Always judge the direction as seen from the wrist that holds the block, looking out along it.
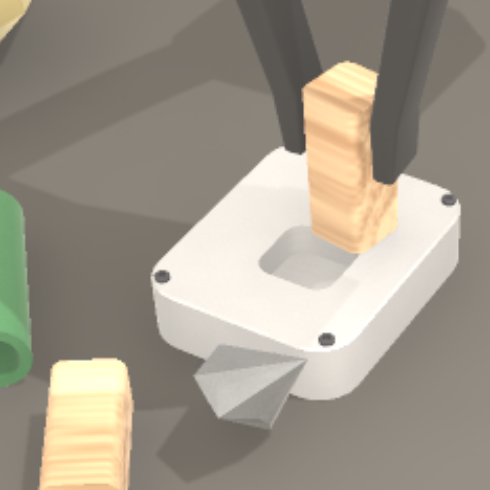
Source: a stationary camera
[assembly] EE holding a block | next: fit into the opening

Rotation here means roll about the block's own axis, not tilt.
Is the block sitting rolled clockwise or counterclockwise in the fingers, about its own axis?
clockwise

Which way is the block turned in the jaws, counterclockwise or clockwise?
clockwise
